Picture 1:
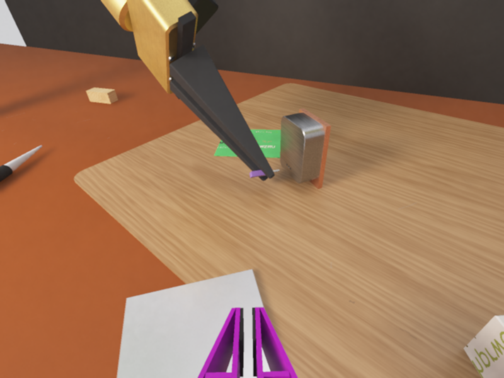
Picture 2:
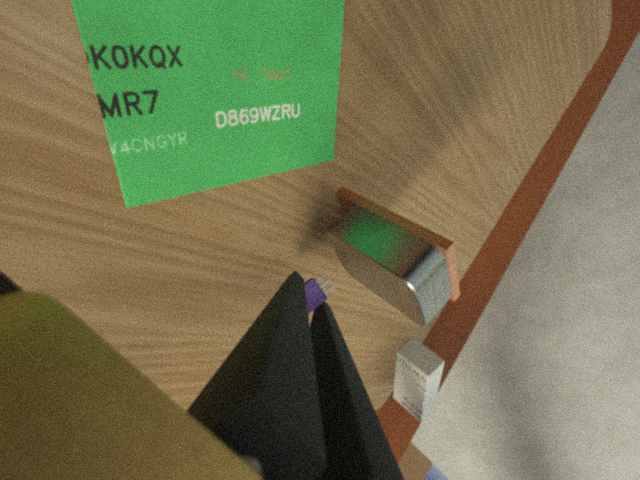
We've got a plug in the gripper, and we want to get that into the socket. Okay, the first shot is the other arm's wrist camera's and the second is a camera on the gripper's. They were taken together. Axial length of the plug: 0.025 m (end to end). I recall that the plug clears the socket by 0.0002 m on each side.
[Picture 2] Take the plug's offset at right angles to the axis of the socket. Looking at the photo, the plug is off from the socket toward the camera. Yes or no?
No
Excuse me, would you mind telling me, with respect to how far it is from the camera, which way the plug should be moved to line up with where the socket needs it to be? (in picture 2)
Nearer the camera
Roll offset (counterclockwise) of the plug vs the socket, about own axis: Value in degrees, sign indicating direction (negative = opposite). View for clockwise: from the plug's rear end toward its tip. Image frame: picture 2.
40
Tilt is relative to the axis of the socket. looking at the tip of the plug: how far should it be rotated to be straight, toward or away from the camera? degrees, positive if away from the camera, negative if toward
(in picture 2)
-9°
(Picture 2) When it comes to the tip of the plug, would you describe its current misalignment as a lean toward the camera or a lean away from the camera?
Away
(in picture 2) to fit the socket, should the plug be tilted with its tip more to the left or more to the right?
left
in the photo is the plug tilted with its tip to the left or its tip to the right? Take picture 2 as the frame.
right
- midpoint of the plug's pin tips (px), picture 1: (278, 170)
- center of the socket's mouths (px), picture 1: (288, 166)
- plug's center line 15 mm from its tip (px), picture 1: (261, 173)
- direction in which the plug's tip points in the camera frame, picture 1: [0.98, -0.16, 0.13]
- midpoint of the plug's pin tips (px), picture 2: (329, 279)
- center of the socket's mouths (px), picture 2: (344, 256)
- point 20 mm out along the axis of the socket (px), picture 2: (314, 287)
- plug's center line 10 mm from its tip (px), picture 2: (313, 292)
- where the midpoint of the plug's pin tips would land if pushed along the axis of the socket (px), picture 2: (347, 261)
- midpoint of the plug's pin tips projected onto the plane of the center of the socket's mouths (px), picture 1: (290, 167)
